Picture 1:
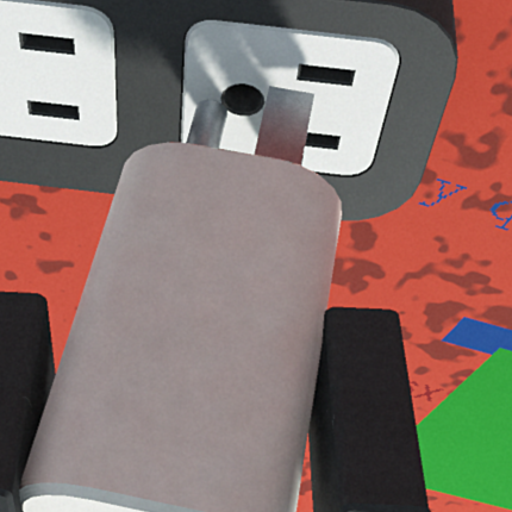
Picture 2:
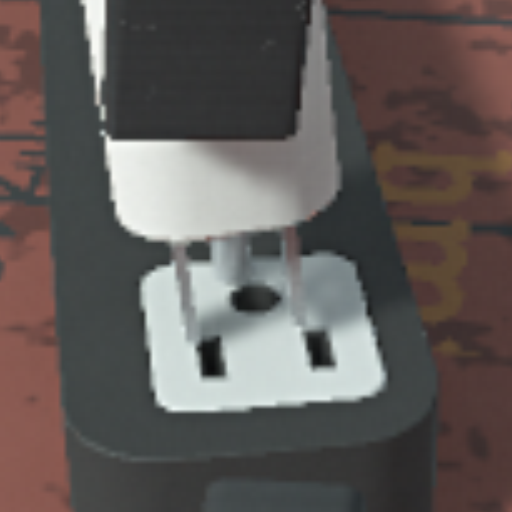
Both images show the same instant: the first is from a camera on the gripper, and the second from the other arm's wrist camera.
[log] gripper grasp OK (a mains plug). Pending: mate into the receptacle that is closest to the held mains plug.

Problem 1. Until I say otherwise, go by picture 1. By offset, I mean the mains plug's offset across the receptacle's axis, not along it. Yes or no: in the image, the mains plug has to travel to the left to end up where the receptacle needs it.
No
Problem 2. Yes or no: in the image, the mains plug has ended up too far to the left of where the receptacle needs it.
Yes
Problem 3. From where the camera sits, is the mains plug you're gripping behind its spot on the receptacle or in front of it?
Behind
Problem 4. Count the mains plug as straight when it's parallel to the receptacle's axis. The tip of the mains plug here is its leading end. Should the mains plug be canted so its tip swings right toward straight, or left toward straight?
Left
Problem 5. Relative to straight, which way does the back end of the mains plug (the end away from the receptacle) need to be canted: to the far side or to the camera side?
Camera side
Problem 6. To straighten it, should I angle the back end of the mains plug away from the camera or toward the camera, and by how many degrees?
Toward the camera, 5 degrees
